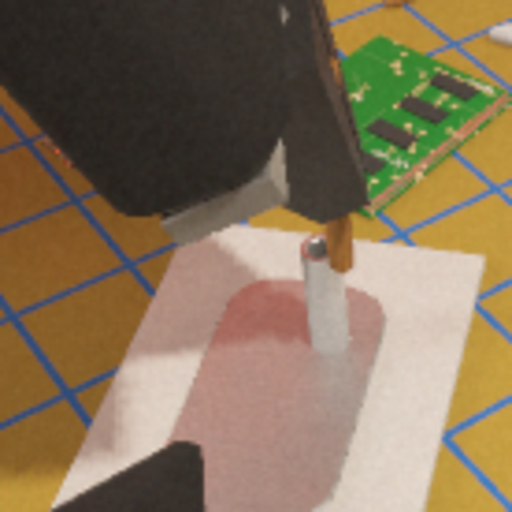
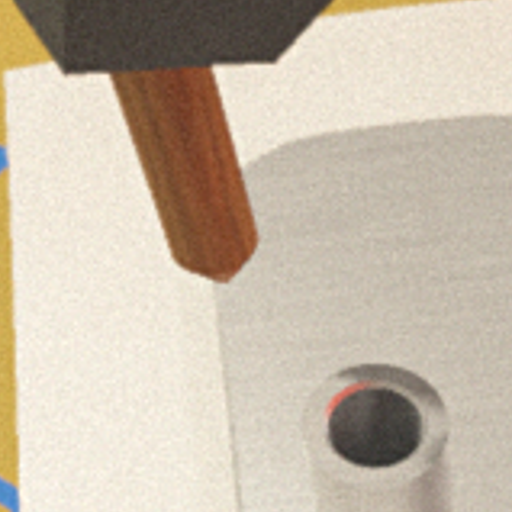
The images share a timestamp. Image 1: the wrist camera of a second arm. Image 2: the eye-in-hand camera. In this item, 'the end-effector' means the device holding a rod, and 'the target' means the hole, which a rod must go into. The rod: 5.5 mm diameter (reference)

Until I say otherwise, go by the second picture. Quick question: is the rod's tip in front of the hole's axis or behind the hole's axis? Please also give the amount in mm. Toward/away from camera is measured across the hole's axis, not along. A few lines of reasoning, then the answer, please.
The second picture: leading end at (223, 277), hole at (374, 424)
The first picture: leading end at (342, 273), hole at (320, 247)
Let g be the gap along the axis, d the offset away from the second picture's camera, and s the offset to the right in the second picture
s ≈ -7.3 mm
In the second picture it looks 10.1 mm out along the axis: 0.55 g + 0.83 d + 0.06 s = 10.1
In the first picture it looks -5.8 mm out along the axis: 0.75 g - 0.64 d + 0.18 s = -5.8
Solving: g = 3.1 mm, d = 10.6 mm
=> Behind, 10.6 mm

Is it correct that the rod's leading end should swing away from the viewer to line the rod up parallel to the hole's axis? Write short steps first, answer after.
If it were straight, the rod would be seen about 40° from end-on
It's seen about 42° from end-on
Its tail end leans 42 - 40 = 2° away from the viewer, so its leading end points toward the viewer
=> Yes
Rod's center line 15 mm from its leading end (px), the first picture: (337, 221)
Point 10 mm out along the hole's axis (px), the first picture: (316, 212)
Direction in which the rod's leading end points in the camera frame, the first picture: [-0.03, 0.64, 0.77]
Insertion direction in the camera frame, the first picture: [-0.03, 0.68, 0.74]
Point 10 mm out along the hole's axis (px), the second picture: (361, 323)
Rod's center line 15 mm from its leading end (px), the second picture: (171, 103)
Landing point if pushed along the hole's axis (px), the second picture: (231, 306)
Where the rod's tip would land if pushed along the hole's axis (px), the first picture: (343, 284)
